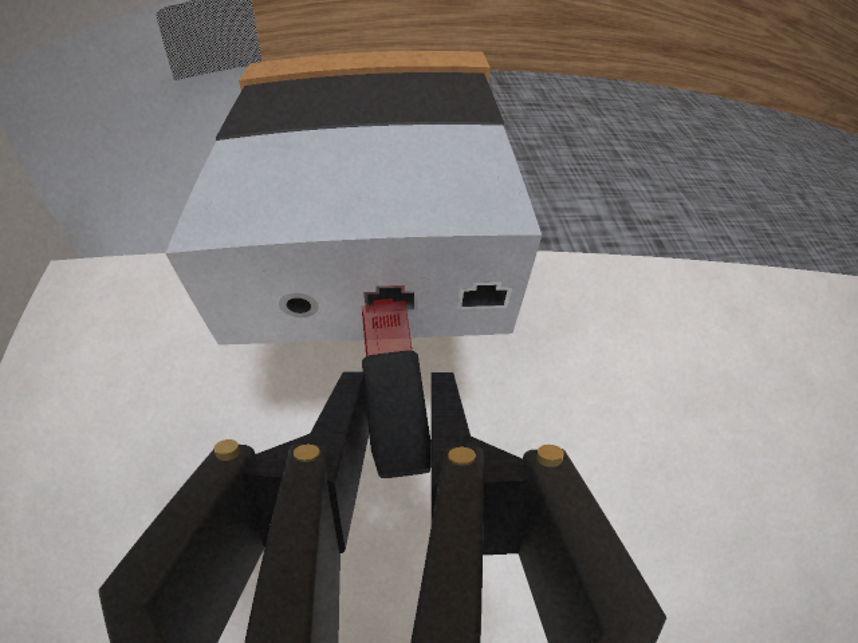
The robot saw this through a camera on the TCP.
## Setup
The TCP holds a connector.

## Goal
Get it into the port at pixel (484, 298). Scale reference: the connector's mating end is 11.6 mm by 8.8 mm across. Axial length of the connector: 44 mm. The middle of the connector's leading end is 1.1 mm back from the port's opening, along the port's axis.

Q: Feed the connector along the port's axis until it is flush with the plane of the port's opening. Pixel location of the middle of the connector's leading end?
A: [384, 305]
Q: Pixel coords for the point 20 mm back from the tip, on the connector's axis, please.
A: [392, 378]
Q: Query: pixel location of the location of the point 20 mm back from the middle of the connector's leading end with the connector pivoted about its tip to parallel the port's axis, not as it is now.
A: [385, 374]
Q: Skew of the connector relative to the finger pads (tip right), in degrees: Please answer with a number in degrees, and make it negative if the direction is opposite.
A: -8.3
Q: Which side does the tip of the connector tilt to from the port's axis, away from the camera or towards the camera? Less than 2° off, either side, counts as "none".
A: towards
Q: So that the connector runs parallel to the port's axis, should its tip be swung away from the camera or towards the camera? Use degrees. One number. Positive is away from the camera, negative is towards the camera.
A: 9.6
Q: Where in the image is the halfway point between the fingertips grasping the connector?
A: [398, 405]
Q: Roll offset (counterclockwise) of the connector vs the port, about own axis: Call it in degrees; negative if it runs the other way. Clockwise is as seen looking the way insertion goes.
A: 1.8
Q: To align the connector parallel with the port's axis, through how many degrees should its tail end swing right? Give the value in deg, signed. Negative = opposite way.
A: -4.0
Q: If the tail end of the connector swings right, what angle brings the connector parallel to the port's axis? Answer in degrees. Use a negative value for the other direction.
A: -4.0
